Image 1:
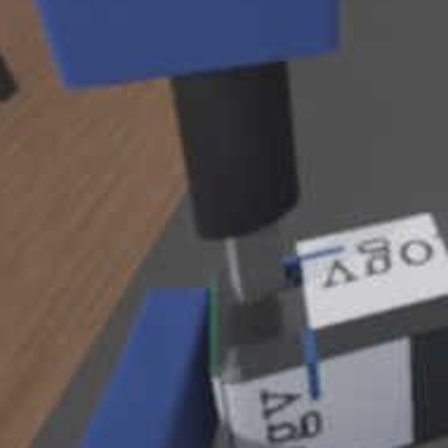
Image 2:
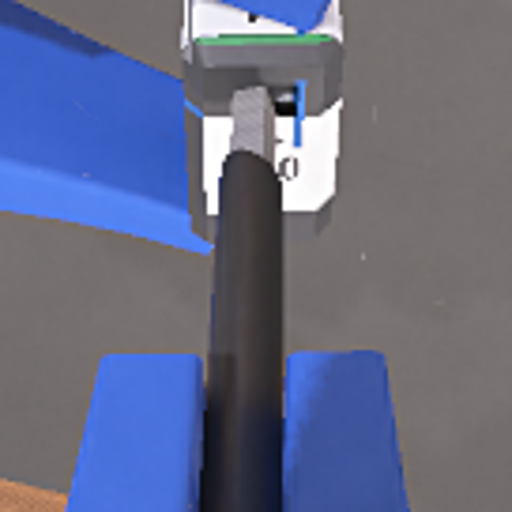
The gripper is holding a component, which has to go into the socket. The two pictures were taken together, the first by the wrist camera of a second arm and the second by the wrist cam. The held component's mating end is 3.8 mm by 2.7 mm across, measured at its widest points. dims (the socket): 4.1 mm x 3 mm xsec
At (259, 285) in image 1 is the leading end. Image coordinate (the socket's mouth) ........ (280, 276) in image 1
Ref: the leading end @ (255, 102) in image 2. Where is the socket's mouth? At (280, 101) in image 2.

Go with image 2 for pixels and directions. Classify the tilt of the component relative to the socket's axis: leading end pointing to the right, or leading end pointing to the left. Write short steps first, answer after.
Leading end at (255, 102)
30 mm back along its center line: (242, 478)
If it were straight, that would be at (262, 475)
The difference has a component of 20.5 px to the left
At about 16.35 px/mm, that's 20.5 / 16.35 = 1.3 mm
Its back end leans asin(1.3 / 30) = 2° that way, so its leading end points to the right
Final answer: Right
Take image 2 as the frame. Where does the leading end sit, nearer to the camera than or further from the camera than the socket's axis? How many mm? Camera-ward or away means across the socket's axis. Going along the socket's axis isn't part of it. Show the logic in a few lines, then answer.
Image 2: leading end at (255, 102), socket at (280, 101)
Image 1: leading end at (259, 285), socket at (280, 276)
Let g be the gap along the axis, d the offset away from image 2's camera, and s the offset to the right in image 2
s ≈ -2.1 mm
In image 2 it looks 0.0 mm out along the axis: 0.75 g + 0.66 d + 0.01 s = 0.0
In image 1 it looks -1.8 mm across the axis (right is positive): 1.0 d - 0.04 s = -1.8
Solving: g = 1.7 mm, d = -1.9 mm
Final answer: Nearer, 1.9 mm
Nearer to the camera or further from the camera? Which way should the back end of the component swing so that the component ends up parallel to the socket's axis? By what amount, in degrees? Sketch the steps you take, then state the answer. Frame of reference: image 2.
Leading end at (255, 102)
30 mm back along its center line: (242, 478)
If it were straight, that would be at (262, 475)
The difference has a component of 1.3 px further from the camera
At about 7.7 px/mm, that's 1.3 / 7.7 = 0.2 mm
Its back end leans asin(0.2 / 30) = 0° that way
Final answer: 0°
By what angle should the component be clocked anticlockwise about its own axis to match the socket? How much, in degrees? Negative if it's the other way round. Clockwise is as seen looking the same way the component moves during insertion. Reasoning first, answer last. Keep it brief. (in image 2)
Across its leading end, its midline runs from (239, 105) to (271, 99)
Matched to the socket, that would run from (238, 102) to (271, 102)
So it's rolled about 17° anticlockwise
Final answer: -17
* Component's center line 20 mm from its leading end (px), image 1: (233, 89)
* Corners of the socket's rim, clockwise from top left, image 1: (256, 269), (300, 259), (304, 283), (258, 294)
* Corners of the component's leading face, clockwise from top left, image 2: (233, 91), (265, 84), (277, 114), (246, 120)
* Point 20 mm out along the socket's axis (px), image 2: (290, 316)
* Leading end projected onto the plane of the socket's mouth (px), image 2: (255, 88)
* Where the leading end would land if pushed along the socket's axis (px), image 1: (261, 299)
